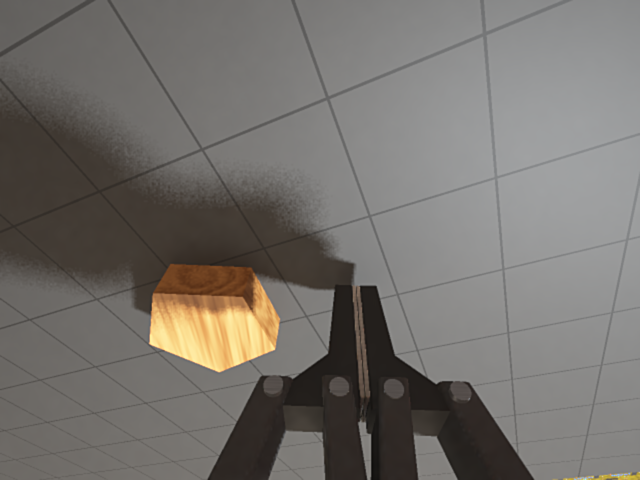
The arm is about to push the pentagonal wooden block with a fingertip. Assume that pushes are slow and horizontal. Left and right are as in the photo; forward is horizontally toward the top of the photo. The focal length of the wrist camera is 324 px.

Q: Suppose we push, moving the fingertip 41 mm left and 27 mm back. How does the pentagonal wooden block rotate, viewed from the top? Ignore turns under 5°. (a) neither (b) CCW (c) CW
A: c

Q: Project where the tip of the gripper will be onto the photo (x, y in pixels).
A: (244, 344)

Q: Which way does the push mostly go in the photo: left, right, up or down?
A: left

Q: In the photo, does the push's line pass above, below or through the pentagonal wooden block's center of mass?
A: Below it

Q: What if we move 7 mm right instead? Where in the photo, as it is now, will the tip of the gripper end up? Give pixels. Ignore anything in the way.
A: (374, 299)

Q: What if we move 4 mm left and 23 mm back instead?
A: (341, 341)
